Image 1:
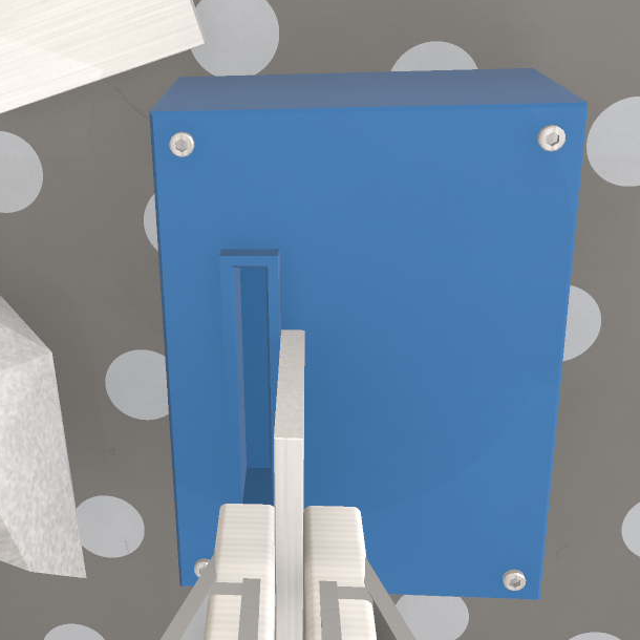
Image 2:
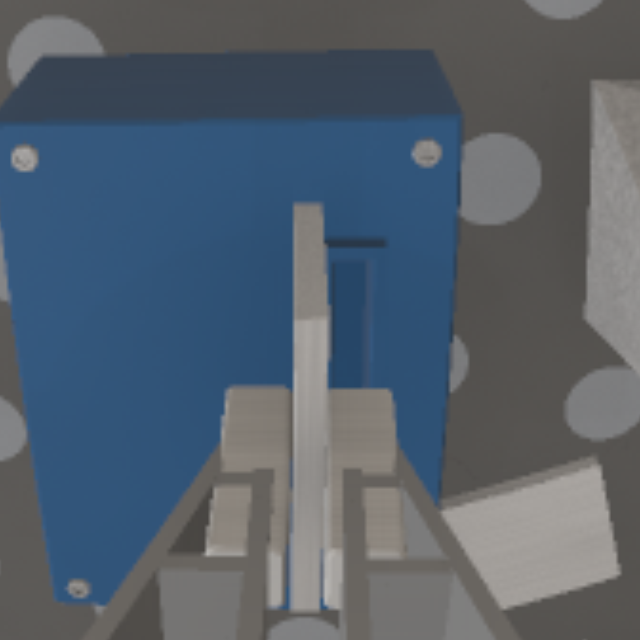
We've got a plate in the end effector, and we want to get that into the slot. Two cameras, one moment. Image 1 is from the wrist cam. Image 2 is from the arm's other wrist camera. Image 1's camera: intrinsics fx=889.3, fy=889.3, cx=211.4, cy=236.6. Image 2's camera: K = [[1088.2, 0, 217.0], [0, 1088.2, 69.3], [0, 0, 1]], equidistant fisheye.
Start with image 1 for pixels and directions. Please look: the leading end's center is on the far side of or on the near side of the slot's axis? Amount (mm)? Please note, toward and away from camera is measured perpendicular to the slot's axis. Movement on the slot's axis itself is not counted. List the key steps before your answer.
Image 1: leading end at (292,447), slot at (252,395)
Image 2: leading end at (306,343), slot at (351,398)
Let g be the gap along the axis, d the offset away from image 1's camera, and s the offset to the right in image 1
s ≈ 8.0 mm
In image 1 it looks 8.6 mm out along the axis: 0.49 g + 0.87 d - 0.04 s = 8.6
In image 2 it looks -9.3 mm out along the axis: 0.55 g - 0.82 d - 0.14 s = -9.3
Solving: g = 0.2 mm, d = 10.1 mm
=> Far side, 10.1 mm

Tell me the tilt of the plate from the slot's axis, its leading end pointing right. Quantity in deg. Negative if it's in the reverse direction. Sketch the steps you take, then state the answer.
Leading end at (292,447)
30 mm back along its center line: (289,555)
If it were straight, that would be at (289,555)
The difference has a component of 0.0 px right
At about 6.55 px/mm, that's 0.0 / 6.55 = 0.0 mm
Its back end leans asin(0.0 / 30) = 0° that way
=> 0

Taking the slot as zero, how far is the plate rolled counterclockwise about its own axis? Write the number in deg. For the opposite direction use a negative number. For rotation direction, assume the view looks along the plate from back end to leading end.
-1

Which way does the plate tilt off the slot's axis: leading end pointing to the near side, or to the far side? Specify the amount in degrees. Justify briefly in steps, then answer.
If it were straight, the plate would be seen about 32° from end-on
It's seen about 33° from end-on
Its back end leans 33 - 32 = 1° to the far side, so its leading end points to the near side
=> Near side, 1°
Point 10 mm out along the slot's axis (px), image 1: (249,424)
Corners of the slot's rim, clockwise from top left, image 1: (233,268), (265,268), (270,510), (241,509)
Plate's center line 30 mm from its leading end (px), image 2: (308,456)
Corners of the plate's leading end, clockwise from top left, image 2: (294,202), (321,202), (317,465), (292,465)
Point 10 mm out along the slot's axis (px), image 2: (354,433)
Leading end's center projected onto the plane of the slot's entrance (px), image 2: (306,342)
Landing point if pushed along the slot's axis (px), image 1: (292,447)

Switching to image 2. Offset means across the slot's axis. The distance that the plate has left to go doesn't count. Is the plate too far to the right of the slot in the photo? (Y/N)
N

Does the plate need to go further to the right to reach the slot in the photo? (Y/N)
Y
